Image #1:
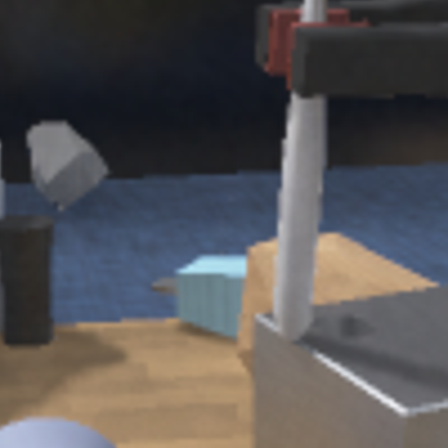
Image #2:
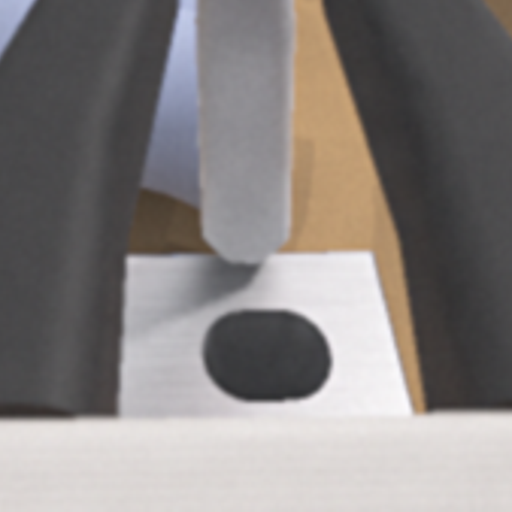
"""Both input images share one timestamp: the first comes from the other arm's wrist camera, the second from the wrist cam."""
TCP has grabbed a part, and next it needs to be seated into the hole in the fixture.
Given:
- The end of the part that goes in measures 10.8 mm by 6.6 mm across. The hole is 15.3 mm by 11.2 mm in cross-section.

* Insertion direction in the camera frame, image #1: [-0.01, 0.96, 0.28]
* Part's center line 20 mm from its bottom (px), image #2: [245, 139]
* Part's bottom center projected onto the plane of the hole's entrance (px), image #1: [290, 336]
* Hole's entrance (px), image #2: [267, 354]
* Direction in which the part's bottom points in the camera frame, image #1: [-0.06, 0.91, 0.40]
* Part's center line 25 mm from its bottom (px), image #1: [298, 223]
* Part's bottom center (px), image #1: [290, 333]
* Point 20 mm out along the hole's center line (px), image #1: [345, 236]

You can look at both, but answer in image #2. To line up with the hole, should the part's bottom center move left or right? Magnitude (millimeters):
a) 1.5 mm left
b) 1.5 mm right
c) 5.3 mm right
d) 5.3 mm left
c
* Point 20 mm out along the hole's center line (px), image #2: [294, 244]

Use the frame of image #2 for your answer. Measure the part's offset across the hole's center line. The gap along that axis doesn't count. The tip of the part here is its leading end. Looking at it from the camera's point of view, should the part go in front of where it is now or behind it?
front
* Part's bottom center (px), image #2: [246, 248]
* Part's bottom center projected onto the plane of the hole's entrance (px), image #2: [245, 251]
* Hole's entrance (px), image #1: [343, 326]

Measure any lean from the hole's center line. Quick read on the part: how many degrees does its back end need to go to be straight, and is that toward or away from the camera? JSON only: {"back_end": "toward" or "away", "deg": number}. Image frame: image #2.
{"back_end": "away", "deg": 2.3}

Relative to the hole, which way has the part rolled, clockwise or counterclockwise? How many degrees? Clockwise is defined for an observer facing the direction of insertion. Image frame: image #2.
9.2 deg clockwise

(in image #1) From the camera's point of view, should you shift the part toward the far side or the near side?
The far side

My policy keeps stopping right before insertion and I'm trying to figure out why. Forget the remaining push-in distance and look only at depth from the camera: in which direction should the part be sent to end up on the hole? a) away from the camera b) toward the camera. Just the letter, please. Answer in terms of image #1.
a

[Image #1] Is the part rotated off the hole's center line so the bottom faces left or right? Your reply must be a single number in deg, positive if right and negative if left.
-3.5
